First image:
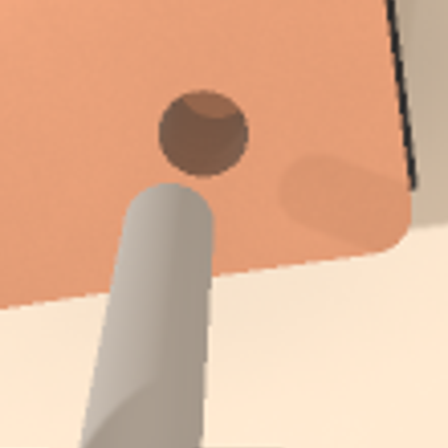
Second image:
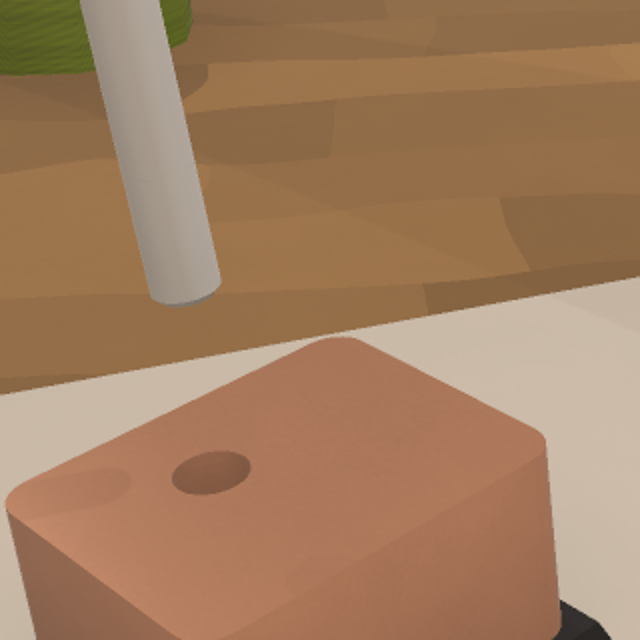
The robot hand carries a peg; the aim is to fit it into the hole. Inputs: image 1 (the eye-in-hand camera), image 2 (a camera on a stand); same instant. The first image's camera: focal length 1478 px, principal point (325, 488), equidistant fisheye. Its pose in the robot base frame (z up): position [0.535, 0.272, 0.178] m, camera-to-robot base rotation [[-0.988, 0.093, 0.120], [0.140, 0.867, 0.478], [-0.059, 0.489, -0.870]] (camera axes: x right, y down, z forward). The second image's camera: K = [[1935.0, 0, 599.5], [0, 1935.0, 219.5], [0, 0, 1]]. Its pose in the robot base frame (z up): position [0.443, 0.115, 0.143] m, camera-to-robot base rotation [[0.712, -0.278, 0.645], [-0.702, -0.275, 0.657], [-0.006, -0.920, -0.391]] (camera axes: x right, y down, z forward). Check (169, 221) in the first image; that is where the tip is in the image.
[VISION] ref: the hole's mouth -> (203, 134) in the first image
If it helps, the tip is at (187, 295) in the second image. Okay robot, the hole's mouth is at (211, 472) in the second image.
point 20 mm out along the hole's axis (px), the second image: (189, 345)

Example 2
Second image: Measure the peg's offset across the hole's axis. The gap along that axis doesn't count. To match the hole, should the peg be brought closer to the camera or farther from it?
Closer

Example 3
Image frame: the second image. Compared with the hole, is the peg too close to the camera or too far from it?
Too far
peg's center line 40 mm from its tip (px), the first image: (145, 407)
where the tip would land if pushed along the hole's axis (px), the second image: (216, 459)
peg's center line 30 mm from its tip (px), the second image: (138, 83)

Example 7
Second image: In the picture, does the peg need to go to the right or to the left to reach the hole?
It needs to go to the left.

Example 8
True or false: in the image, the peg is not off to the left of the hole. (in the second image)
True

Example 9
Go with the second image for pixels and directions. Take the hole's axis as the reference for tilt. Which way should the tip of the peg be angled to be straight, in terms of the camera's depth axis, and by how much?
Away from the camera, 3°

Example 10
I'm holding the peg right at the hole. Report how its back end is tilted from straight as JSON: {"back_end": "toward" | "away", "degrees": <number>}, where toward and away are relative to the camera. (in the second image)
{"back_end": "away", "degrees": 3}
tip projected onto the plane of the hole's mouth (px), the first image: (187, 153)

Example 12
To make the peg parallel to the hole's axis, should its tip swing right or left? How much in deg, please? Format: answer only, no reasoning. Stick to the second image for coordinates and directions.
left, 3 degrees
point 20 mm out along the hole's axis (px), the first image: (191, 182)
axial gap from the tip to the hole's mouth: 25.9 mm

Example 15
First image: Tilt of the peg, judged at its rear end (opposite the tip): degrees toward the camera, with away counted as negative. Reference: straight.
-3°

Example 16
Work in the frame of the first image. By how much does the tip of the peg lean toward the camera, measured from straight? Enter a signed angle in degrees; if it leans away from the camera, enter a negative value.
3°

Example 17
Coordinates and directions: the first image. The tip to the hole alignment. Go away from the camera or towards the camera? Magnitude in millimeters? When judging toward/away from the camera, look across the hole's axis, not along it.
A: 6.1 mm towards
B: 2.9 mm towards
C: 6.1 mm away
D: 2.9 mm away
B

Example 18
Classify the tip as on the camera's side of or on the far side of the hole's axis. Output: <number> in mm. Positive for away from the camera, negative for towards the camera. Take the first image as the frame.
2.9
